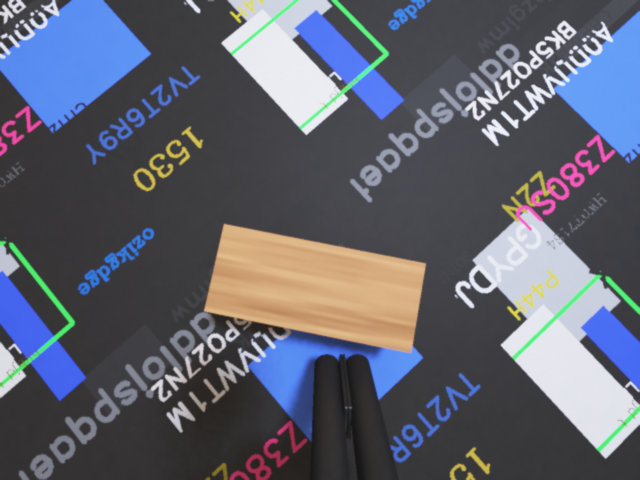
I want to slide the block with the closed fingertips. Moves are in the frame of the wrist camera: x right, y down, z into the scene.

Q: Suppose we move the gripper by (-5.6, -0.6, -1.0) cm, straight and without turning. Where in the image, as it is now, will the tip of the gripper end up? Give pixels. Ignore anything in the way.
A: (224, 365)

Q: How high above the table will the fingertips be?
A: 2.7 cm

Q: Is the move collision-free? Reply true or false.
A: true
